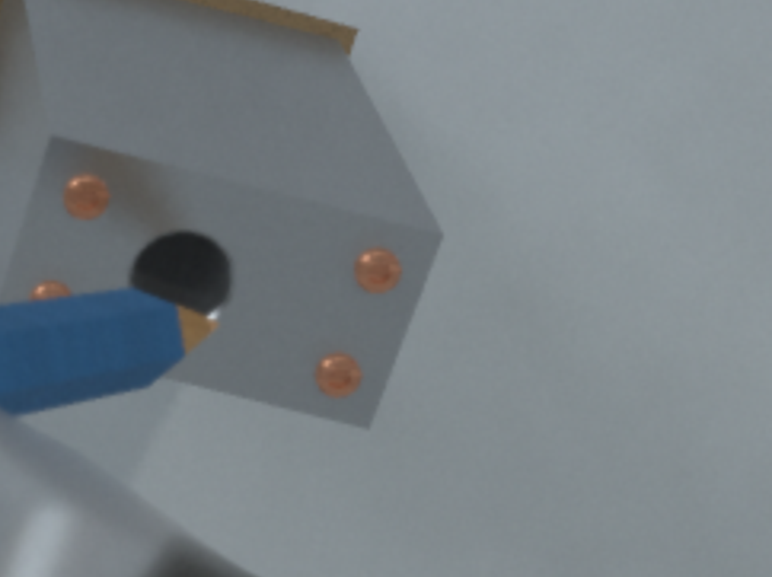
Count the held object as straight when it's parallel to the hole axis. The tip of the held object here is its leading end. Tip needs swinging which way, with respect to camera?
Toward the camera.
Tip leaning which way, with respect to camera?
Away from the camera.
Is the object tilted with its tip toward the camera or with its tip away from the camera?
It's tilted 26° with its tip away from the camera.
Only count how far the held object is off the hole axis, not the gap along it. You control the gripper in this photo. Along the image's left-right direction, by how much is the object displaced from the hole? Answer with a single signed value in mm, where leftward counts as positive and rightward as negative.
-1.9 mm
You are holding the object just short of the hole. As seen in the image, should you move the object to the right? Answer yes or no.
No
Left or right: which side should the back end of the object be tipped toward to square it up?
Right
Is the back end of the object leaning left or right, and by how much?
Left, 19°
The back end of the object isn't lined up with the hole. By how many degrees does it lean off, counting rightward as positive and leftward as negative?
-19°
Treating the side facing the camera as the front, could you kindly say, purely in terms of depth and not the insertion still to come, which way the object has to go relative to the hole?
Toward the front
